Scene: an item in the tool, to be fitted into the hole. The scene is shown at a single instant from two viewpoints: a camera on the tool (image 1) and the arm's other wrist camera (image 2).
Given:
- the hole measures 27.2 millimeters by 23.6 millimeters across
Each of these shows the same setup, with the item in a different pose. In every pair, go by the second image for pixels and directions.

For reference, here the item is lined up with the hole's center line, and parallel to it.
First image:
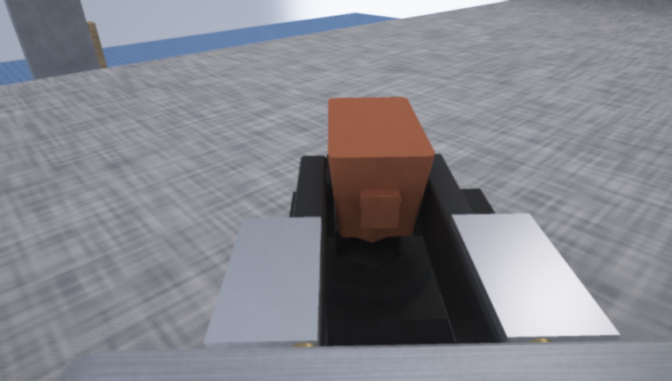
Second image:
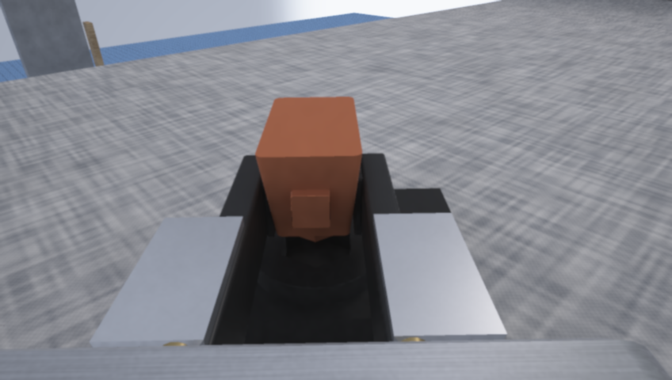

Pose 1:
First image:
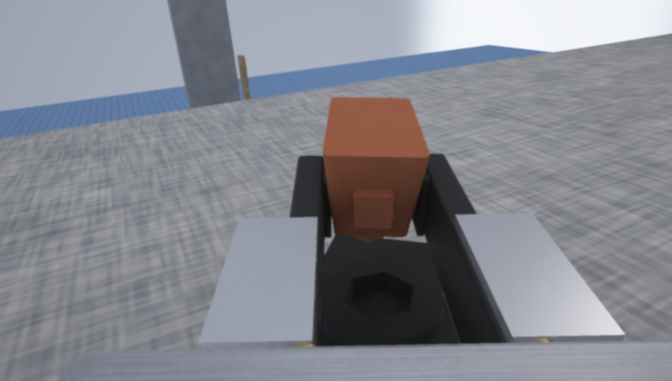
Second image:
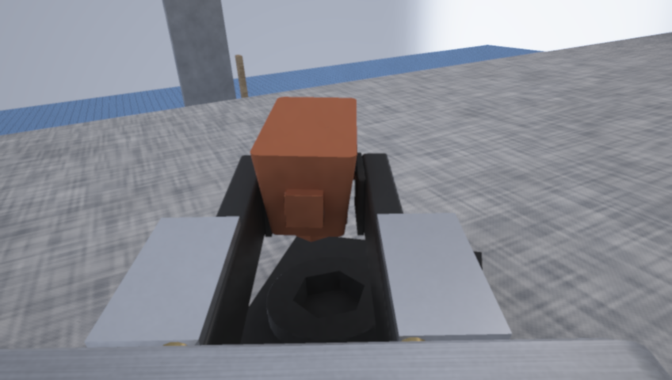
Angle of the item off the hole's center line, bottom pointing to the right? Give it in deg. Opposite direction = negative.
-3

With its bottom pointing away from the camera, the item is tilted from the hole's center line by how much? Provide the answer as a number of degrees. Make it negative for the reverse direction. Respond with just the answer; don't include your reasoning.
+4
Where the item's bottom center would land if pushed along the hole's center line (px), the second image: (319, 291)

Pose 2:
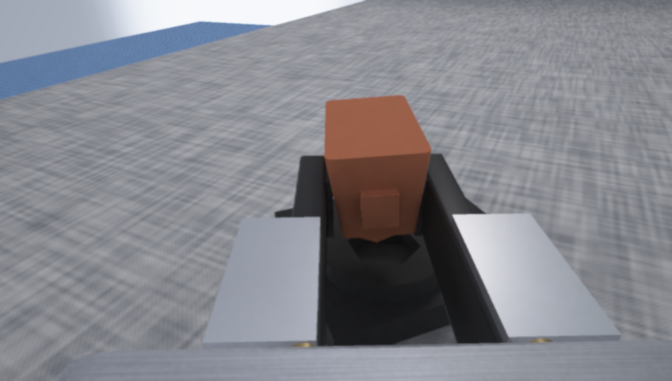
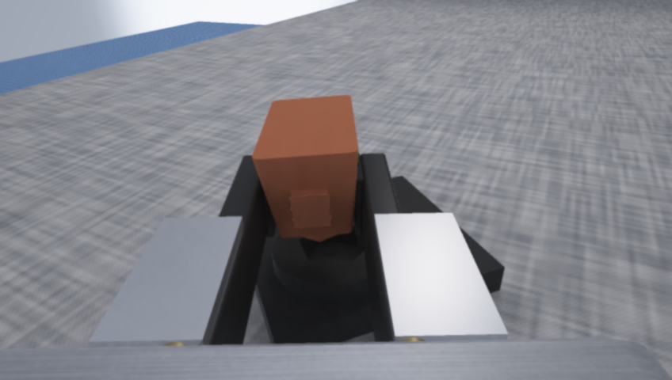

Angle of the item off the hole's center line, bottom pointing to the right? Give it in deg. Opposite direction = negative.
+3

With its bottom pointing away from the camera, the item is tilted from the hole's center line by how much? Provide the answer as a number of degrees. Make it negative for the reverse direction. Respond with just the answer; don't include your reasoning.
0
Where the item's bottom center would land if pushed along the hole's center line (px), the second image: (322, 255)

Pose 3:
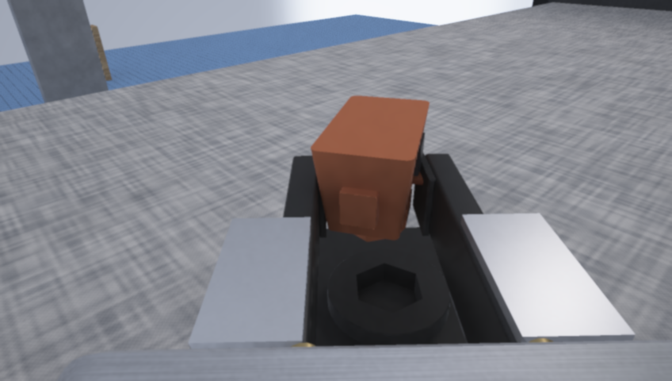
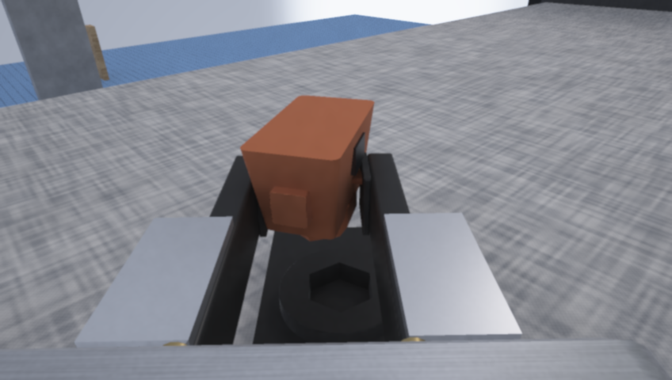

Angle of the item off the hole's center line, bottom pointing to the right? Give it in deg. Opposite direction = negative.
0

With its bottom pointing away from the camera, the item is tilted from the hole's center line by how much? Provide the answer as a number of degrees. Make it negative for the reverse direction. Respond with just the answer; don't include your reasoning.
0
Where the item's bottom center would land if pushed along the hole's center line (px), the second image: (321, 289)
